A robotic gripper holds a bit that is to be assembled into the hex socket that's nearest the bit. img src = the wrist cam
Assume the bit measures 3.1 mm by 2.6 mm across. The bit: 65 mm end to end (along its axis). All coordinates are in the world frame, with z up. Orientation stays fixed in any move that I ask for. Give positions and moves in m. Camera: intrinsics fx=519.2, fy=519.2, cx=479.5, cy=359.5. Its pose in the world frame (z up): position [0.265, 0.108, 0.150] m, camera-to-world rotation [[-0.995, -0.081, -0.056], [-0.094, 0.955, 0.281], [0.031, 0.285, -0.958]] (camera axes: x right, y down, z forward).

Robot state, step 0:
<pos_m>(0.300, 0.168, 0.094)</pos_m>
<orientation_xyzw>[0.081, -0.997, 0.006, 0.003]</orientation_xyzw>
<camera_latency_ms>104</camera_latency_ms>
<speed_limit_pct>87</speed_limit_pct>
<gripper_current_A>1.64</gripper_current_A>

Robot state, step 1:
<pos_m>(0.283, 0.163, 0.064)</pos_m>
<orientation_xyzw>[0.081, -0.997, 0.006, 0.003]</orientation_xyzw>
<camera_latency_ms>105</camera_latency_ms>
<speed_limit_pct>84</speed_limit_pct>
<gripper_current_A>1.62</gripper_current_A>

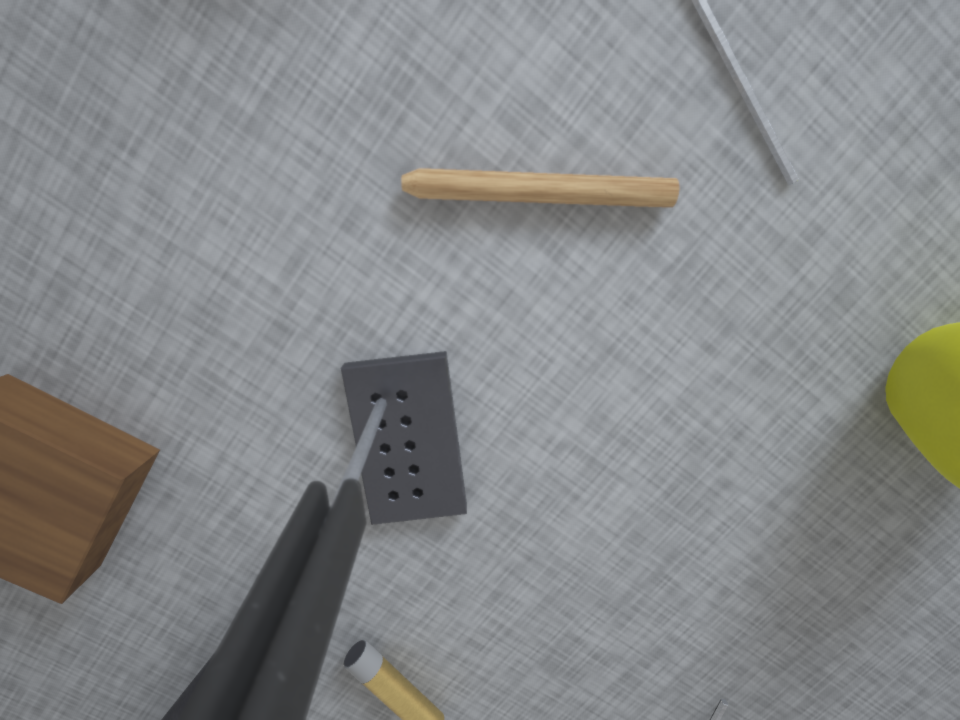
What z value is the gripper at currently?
0.064 m
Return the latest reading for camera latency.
105 ms
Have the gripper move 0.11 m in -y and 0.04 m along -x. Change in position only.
(-0.040, -0.110, 0.000)
